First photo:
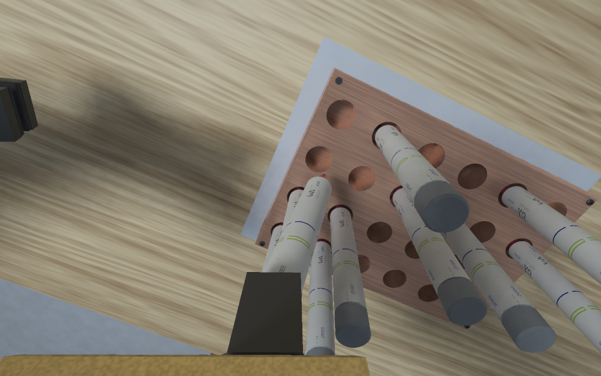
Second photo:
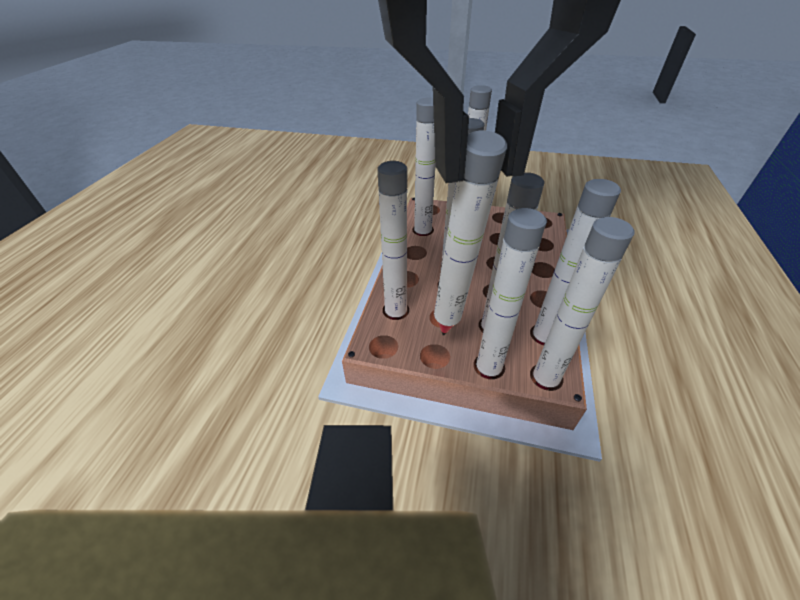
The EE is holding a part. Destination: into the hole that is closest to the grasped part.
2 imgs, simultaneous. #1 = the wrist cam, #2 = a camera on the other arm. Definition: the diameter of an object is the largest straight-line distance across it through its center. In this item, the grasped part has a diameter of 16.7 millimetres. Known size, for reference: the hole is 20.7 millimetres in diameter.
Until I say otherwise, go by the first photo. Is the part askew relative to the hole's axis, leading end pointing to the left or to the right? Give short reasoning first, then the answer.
Leading end at [324, 175]
50 mm back along its center line: [311, 208]
If it were straight, that would be at [324, 208]
The difference has a component of 13.4 px to the left
At about 1.79 px/mm, that's 13.4 / 1.79 = 7.5 mm
Its rear end leans asin(7.5 / 50) = 9° that way, so its leading end points to the right
=> right
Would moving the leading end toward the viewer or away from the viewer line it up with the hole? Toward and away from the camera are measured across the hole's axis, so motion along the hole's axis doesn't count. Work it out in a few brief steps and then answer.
The first photo: leading end at [324, 175], hole at [319, 159]
The second photo: leading end at [443, 334], hole at [435, 356]
Let g be the gap along the axis, d the offset away from the first photo's camera, and s the offset to the right in the first photo
s ≈ 3.8 mm
In the first photo it looks 10.9 mm out along the axis: 0.32 g + 0.95 d - 0.02 s = 10.9
In the second photo it looks 14.7 mm out along the axis: 0.6 g + 0.26 d + 0.75 s = 14.7
Solving: g = 17.3 mm, d = 5.7 mm
=> toward
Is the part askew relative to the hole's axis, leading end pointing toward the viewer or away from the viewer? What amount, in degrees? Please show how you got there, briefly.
If it were straight, the part would be seen about 22° from end-on
It's seen about 23° from end-on
Its rear end leans 23 - 22 = 1° away from the viewer, so its leading end points toward the viewer
=> 1 degree toward
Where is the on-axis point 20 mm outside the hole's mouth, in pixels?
[318, 168]
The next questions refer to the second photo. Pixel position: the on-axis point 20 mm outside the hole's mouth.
[436, 337]
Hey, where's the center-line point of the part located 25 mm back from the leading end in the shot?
[448, 312]
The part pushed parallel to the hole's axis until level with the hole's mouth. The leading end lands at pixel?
[441, 350]
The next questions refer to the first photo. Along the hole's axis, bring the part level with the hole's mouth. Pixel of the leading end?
[324, 166]
